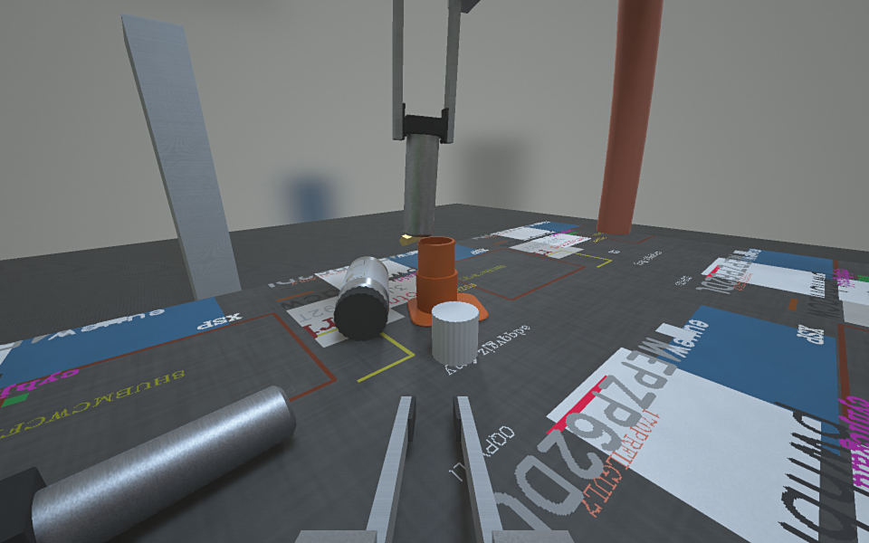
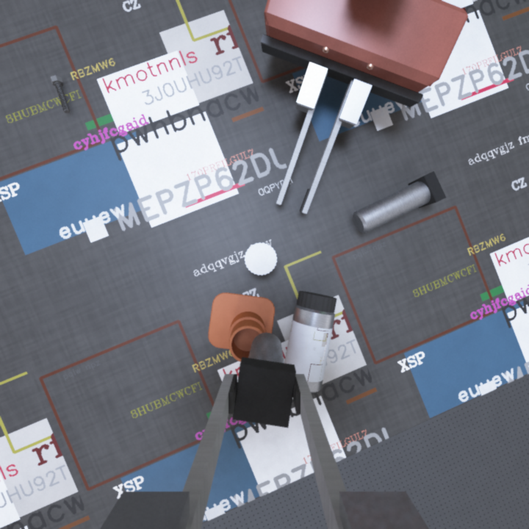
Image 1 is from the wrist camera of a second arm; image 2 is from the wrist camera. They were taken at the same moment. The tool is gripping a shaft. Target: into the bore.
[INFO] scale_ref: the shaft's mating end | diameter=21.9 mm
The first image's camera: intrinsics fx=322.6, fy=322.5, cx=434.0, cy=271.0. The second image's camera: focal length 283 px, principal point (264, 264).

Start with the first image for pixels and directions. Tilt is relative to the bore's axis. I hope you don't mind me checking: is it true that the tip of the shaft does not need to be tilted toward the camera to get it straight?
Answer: Yes
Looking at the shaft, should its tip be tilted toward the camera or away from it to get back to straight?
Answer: away
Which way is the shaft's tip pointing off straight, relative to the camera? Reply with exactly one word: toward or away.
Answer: toward
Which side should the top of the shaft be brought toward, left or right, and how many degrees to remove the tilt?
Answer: Left, 4°
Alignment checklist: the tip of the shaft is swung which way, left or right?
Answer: left
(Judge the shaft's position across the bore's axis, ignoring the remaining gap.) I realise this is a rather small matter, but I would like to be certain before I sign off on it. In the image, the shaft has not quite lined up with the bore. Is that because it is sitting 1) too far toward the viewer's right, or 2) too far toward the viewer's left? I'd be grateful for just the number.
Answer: 2
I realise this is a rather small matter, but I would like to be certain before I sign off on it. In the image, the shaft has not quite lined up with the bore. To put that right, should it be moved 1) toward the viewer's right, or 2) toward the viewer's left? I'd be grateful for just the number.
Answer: 1
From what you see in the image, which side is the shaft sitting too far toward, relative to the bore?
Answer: The left
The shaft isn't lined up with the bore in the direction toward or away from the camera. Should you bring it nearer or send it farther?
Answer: Farther
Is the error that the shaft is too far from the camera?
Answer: No
